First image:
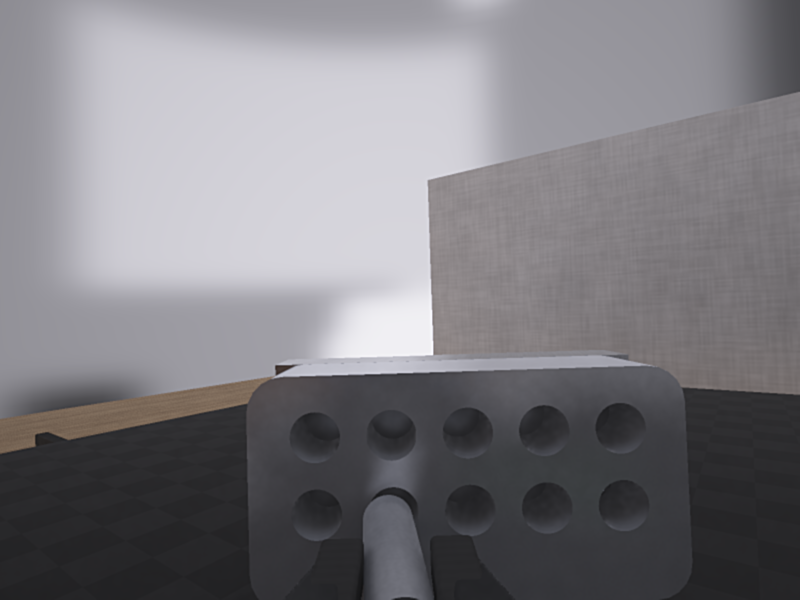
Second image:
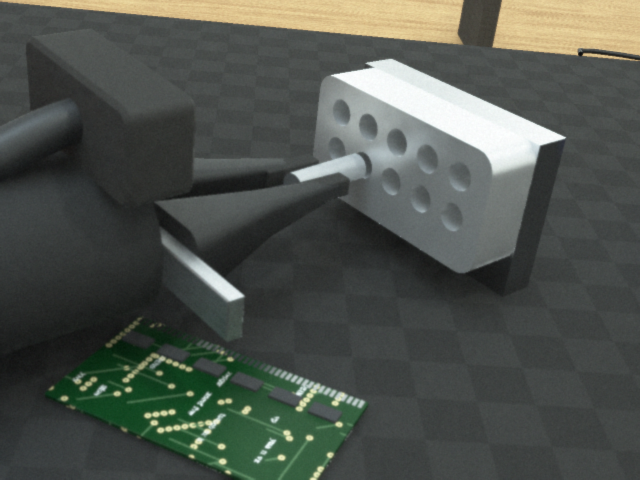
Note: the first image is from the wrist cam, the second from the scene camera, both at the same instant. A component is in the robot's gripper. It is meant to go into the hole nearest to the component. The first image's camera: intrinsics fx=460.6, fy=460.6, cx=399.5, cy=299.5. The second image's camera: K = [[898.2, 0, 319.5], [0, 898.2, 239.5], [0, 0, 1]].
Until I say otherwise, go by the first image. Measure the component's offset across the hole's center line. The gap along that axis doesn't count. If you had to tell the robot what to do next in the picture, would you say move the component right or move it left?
I'd say move it right.

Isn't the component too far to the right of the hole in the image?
No

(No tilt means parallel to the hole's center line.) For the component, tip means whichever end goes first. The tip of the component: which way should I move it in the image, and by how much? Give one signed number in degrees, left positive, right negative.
-5°

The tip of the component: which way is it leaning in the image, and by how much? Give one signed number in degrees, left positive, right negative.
5°

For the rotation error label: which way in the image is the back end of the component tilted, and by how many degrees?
Right, 5°

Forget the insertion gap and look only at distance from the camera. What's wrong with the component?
Too far from the camera.

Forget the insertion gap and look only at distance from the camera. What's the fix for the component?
Move it toward the camera.

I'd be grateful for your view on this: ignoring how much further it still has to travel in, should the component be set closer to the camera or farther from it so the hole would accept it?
closer
